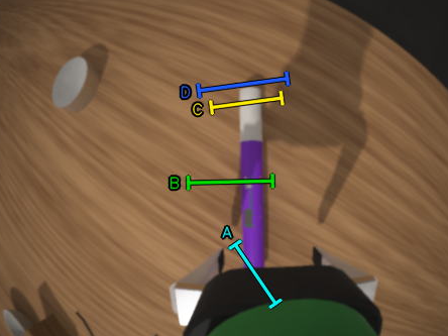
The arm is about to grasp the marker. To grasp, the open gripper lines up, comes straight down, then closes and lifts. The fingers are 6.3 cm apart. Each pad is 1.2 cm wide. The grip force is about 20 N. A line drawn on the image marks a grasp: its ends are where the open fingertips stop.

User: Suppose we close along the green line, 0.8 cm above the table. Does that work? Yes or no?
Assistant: Yes
